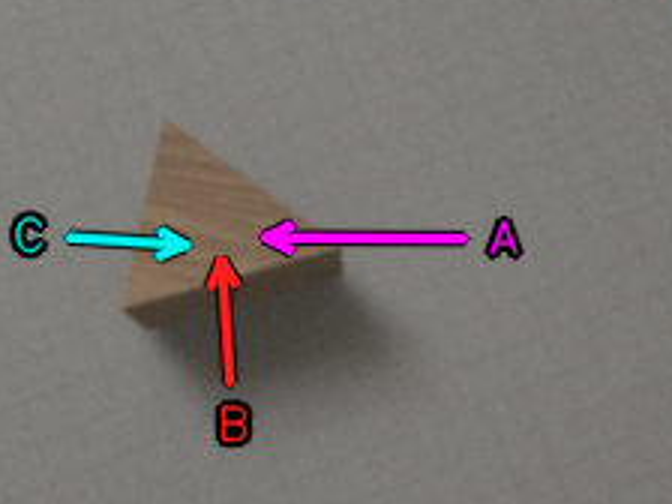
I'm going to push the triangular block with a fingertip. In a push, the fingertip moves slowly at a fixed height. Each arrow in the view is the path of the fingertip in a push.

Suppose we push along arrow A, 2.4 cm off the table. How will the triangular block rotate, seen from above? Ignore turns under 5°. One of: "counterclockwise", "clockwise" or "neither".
clockwise
